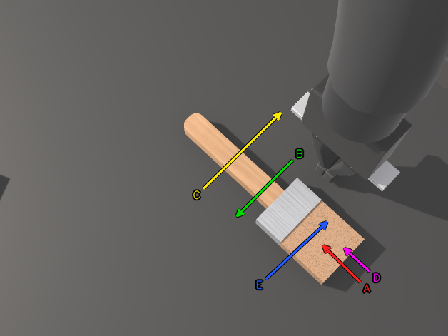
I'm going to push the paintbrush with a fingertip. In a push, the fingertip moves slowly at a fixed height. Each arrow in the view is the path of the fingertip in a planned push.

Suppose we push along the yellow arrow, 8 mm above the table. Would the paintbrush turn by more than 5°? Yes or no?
Yes
